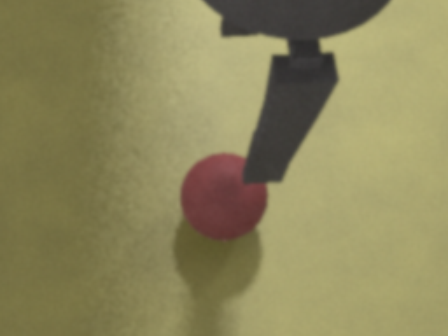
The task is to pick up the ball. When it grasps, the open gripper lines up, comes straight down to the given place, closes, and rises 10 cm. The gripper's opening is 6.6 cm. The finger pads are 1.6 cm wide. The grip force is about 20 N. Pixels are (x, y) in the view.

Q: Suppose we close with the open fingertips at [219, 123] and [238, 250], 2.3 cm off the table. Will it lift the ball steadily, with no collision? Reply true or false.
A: true
